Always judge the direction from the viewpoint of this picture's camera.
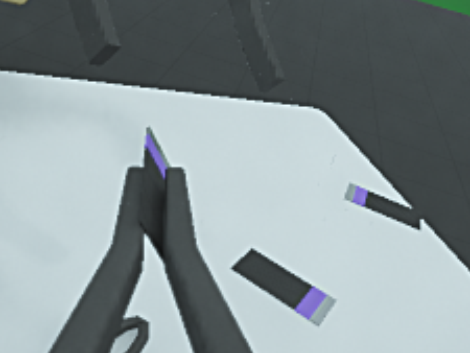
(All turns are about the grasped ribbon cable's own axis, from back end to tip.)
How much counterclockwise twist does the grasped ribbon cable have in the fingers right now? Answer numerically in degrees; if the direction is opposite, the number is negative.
+25
